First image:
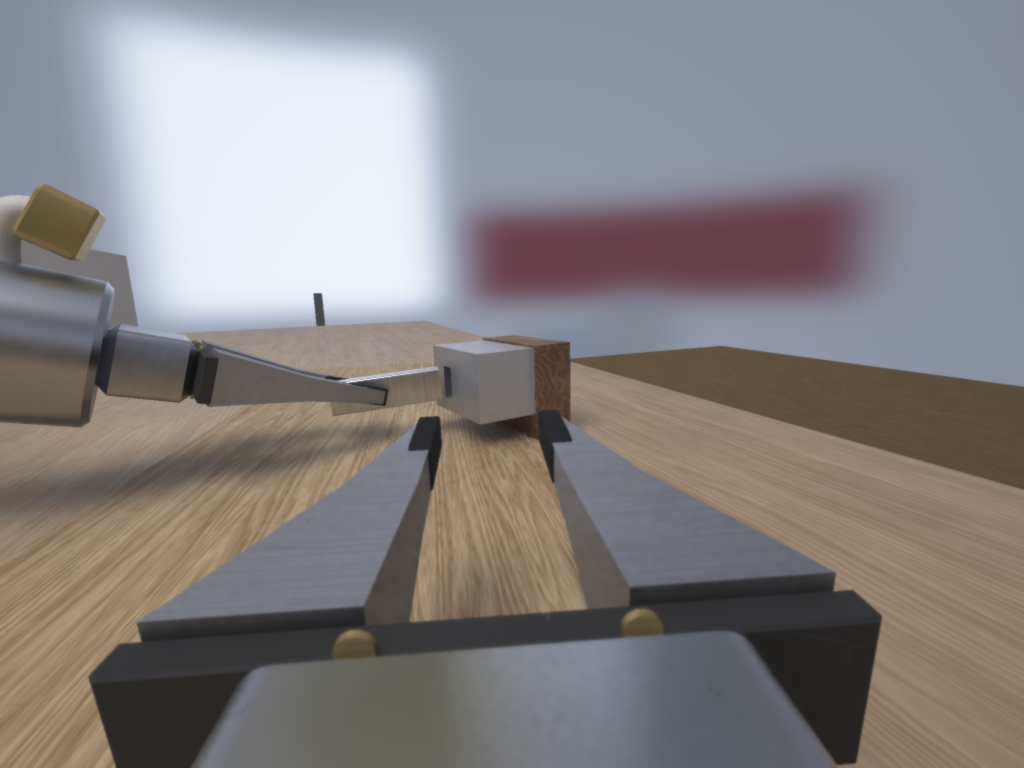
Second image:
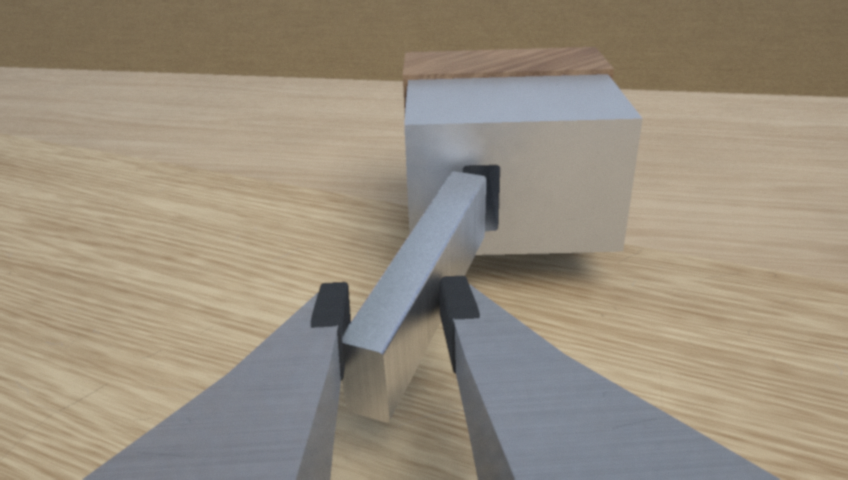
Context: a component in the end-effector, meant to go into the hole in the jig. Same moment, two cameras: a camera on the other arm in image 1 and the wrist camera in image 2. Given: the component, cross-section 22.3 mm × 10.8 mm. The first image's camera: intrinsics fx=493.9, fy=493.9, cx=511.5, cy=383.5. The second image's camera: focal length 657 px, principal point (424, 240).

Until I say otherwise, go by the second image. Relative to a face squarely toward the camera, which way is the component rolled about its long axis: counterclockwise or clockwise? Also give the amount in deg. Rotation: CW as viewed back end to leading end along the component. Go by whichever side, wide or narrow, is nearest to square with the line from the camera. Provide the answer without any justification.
24.7° counterclockwise
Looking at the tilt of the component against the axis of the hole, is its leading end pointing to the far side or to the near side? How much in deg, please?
2.5° to the near side
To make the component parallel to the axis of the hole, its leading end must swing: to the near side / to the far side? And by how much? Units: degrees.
2.5° to the far side
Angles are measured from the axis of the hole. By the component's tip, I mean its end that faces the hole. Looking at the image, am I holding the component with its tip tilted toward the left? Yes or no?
No
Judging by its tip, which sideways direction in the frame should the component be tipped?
Left
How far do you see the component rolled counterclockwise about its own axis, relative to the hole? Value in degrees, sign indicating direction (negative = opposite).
-0.8
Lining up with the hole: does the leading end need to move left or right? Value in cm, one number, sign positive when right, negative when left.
0.41
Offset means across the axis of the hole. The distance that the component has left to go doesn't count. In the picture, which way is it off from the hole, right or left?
left
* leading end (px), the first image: (440, 382)
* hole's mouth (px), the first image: (447, 382)
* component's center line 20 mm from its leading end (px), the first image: (411, 387)
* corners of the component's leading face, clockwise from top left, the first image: (437, 365), (438, 368), (442, 399), (441, 396)
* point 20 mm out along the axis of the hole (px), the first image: (420, 386)
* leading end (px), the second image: (468, 205)
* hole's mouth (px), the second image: (481, 199)
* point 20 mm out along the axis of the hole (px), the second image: (485, 232)
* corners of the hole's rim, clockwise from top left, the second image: (462, 165), (500, 164), (498, 231), (462, 231)
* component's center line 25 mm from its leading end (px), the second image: (440, 253)
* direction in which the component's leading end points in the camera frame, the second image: [0.35, -0.56, 0.75]
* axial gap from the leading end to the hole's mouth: 0.40 cm
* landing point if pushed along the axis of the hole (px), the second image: (467, 199)
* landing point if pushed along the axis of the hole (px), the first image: (445, 382)
